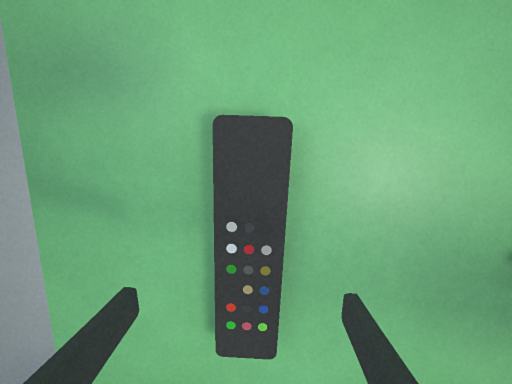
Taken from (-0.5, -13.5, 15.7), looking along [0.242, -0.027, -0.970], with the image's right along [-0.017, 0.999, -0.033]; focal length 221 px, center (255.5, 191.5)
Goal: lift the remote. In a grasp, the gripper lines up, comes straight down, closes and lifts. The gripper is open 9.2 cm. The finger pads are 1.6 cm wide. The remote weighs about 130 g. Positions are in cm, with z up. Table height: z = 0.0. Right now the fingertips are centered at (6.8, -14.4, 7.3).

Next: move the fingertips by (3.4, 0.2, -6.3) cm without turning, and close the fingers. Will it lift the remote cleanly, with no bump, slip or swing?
Yes

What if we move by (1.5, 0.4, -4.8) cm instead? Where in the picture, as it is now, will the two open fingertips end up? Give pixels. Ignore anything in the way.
(185, 267) and (321, 271)

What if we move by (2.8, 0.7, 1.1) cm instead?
(146, 373) and (359, 381)
